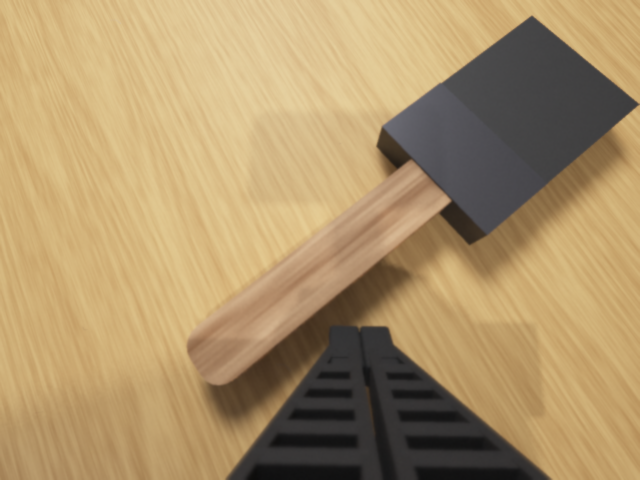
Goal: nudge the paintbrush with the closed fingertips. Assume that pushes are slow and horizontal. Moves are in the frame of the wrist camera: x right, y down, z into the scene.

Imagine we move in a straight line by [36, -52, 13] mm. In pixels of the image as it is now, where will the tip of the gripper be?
[460, 170]

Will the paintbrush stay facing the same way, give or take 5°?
Yes.

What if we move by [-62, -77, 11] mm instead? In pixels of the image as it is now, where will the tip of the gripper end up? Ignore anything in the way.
[168, 93]

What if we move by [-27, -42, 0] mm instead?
[267, 195]
